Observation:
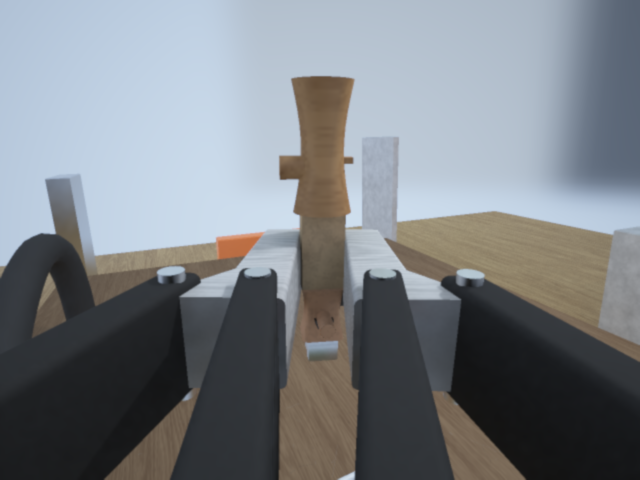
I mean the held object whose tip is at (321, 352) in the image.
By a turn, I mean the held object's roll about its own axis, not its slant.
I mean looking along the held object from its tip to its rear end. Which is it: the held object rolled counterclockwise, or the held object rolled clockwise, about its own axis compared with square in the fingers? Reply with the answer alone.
clockwise
